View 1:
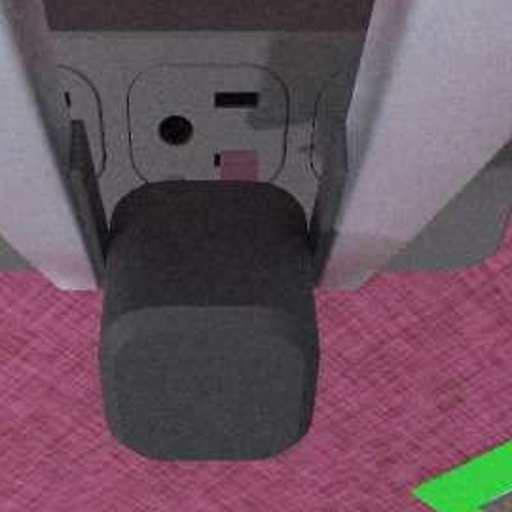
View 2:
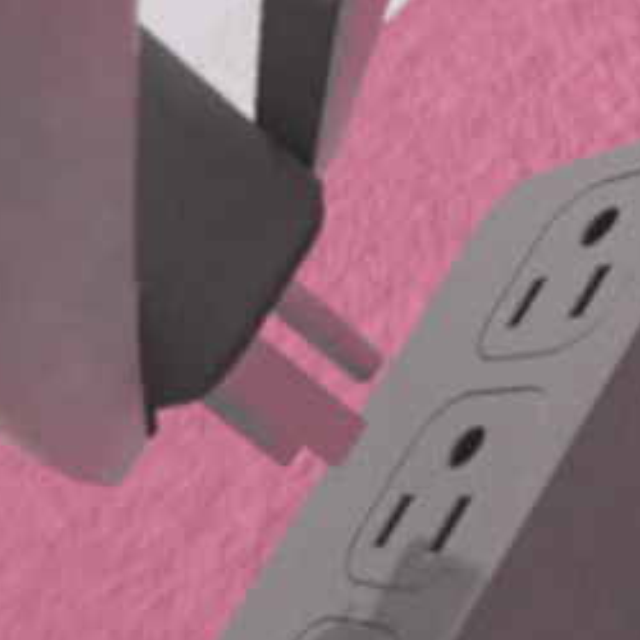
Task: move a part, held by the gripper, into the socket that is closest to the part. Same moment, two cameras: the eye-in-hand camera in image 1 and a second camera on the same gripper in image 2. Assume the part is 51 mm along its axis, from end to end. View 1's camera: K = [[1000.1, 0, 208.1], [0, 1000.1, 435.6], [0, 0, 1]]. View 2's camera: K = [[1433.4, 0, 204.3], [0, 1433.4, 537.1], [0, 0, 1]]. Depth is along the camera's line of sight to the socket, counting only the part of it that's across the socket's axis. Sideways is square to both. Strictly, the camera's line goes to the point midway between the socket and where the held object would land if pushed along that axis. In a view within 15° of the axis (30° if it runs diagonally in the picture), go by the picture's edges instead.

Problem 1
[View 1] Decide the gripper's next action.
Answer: It's lined up and straight, so slide it straight in.
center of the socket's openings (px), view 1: (208, 131)
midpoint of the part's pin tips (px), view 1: (208, 183)
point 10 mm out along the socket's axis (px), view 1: (208, 163)
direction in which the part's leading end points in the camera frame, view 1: [0.00, -0.77, 0.64]
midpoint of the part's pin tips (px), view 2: (347, 411)
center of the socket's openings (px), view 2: (441, 486)
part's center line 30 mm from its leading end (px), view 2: (149, 250)
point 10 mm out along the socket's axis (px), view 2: (382, 438)
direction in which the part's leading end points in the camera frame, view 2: [0.76, 0.55, 0.35]
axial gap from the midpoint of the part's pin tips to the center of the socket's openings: 15.5 mm
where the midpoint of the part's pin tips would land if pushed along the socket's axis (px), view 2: (439, 486)
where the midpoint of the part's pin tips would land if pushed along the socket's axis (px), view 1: (208, 132)
